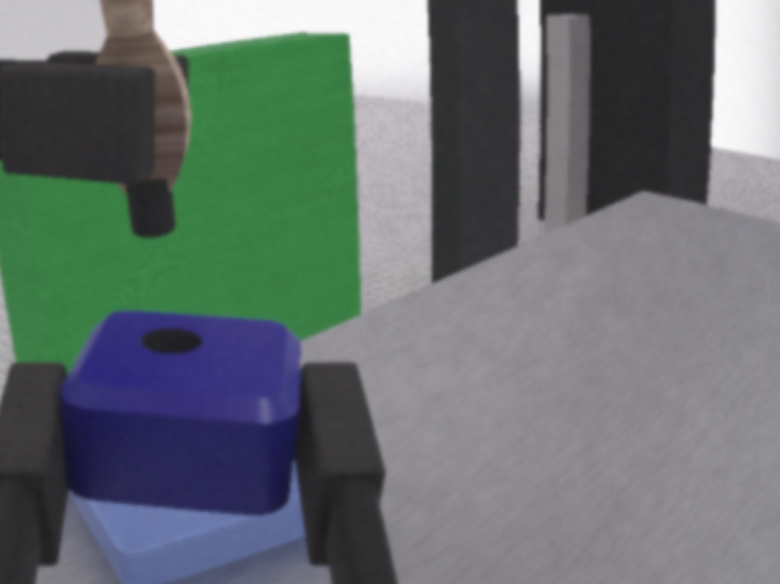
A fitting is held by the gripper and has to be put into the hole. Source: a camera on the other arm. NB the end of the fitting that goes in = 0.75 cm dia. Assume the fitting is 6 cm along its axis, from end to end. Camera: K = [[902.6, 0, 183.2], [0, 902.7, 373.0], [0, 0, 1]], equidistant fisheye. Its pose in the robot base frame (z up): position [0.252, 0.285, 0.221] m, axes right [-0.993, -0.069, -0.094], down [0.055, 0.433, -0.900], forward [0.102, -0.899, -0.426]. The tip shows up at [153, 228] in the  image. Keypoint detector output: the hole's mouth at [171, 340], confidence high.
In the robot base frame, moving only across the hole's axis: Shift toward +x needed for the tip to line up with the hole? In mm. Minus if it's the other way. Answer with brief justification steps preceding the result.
Move to the right ≈ 2.8 mm, along [-0.99, -0.09, -0.11]
Move further from the camera ≈ -30.1 mm, along [0.08, -1.00, 0.03]
x: 2.8 × -0.99 + -30.1 × 0.08 = -5.2 mm
=> -5.2
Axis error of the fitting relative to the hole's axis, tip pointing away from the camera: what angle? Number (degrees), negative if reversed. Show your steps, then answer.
If it were straight, the fitting would be seen about 72° from end-on
It's seen about 65° from end-on
Its rear end leans 72 - 65 = 7° nearer to the camera, so its tip points further from the camera
=> 7
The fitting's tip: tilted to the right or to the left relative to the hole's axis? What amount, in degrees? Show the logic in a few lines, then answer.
Tip at [153, 228]
30 mm back along its center line: [133, 52]
If it were straight, that would be at [155, 46]
The difference has a component of 22.0 px to the left
At about 6.55 px/mm, that's 22.0 / 6.55 = 3.4 mm
Its rear end leans asin(3.4 / 30) = 7° that way, so its tip points to the right
=> right, 7 deg
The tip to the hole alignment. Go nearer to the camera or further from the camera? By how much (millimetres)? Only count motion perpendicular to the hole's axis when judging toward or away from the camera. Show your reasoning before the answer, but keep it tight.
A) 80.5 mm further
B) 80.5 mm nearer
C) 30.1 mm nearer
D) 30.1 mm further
Tip at [153, 228], hole at [171, 340]
Gap along the axis ≈ 6.3 mm
Pushed straight in, it lands at [153, 264]
Its miss has a component of 75.3 px further from the camera
Scale that way ≈ 2.5 px/mm
Offset = 75.3 / 2.5 = 30.1 mm
=> C
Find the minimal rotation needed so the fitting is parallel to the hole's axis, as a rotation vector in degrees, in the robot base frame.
[8, -6, 1]
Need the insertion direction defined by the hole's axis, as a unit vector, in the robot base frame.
[0.11, -0.02, -0.99]
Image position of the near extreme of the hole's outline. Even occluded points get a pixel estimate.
[171, 354]
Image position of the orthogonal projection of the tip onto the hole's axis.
[172, 298]
